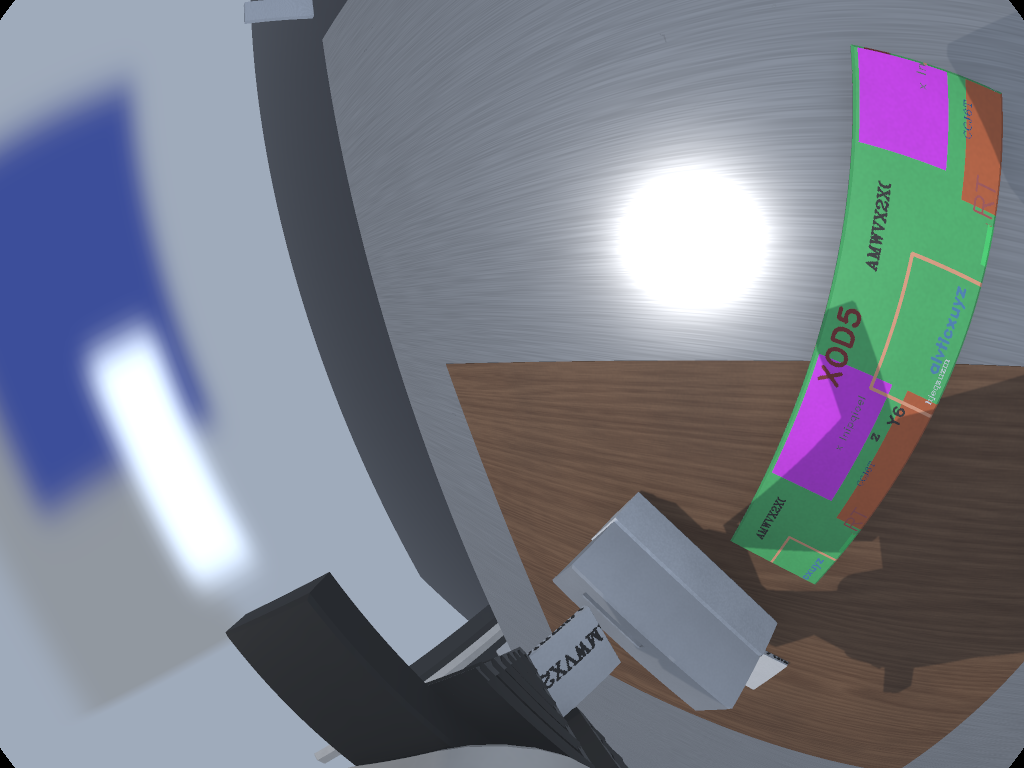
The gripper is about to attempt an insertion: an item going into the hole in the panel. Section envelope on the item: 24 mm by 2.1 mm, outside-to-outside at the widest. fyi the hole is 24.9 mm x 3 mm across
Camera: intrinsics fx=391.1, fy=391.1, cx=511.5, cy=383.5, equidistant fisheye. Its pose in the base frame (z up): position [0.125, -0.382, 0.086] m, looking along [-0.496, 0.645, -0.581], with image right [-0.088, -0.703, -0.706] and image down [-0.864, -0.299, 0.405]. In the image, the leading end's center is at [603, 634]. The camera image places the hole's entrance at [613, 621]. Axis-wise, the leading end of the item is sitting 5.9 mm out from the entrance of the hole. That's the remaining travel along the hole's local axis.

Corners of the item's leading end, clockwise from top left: [584, 604], [589, 606], [621, 661], [616, 660]
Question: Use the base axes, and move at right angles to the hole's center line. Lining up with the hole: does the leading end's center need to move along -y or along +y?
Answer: +y
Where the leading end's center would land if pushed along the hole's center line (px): [615, 620]
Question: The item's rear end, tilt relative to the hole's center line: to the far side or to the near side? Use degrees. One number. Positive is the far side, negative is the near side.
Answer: -1
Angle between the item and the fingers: 56°
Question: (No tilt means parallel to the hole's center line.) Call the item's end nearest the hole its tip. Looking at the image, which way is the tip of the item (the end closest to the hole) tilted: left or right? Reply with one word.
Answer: right
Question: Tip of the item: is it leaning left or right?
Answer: Right.
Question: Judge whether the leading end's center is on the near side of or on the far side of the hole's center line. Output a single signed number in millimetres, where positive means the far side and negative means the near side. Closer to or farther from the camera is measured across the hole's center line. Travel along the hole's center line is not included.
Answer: -1.9
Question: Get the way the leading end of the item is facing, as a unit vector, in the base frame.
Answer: [-0.03, -0.07, -1.00]
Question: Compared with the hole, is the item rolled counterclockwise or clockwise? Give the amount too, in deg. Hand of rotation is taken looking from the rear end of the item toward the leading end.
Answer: Clockwise, 26°
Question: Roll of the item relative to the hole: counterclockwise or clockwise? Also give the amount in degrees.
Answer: Clockwise, 26°
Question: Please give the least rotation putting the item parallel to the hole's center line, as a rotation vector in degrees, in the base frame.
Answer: [4, -2, 0]
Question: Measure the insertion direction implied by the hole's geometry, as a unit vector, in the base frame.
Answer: [0.00, 0.00, -1.00]
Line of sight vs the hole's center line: 66°
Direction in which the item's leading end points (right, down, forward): [0.75, -0.36, 0.55]
